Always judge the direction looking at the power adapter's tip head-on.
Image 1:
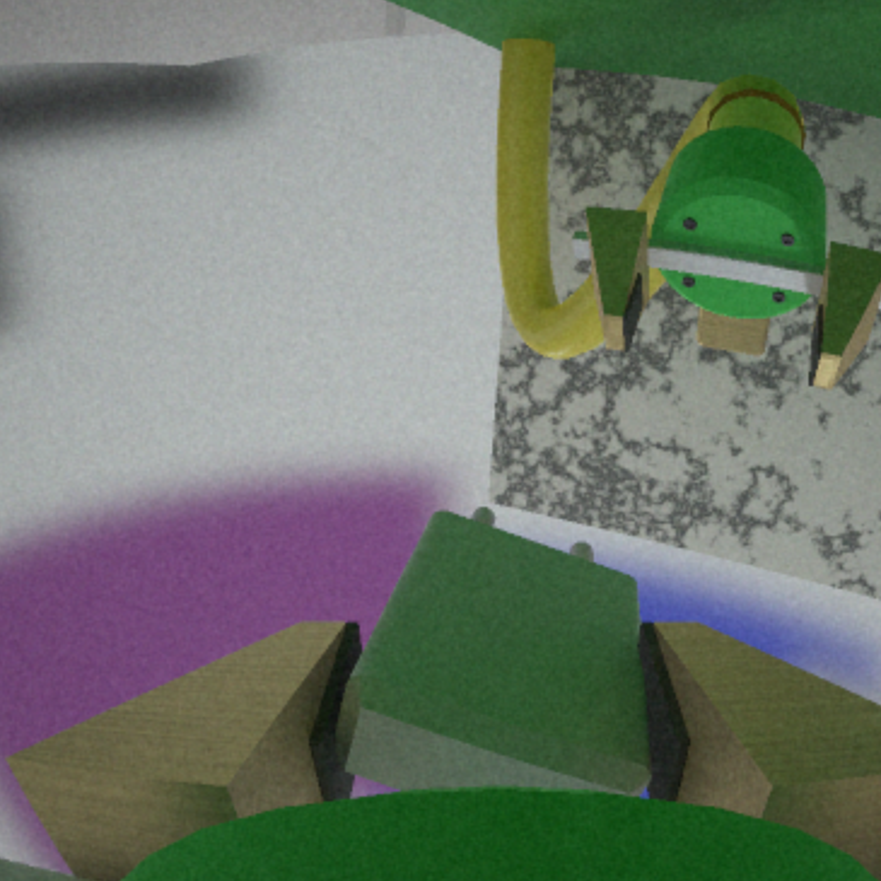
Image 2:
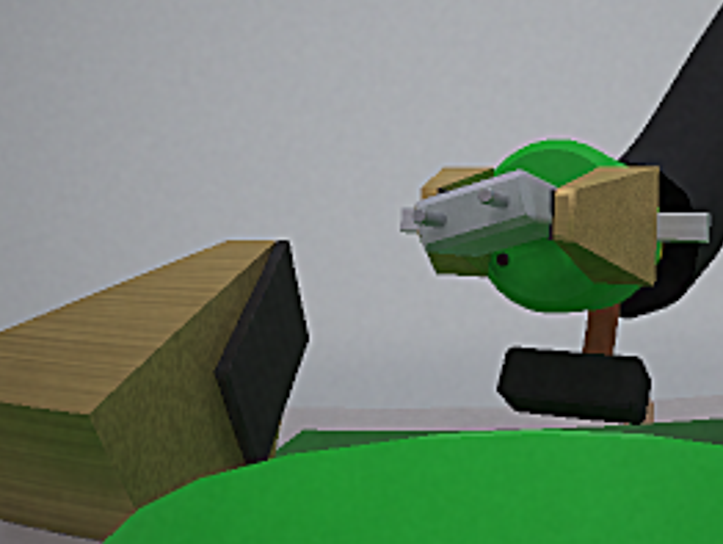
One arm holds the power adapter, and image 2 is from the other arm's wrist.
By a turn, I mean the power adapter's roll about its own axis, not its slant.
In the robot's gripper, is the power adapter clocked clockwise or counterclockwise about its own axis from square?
Counterclockwise
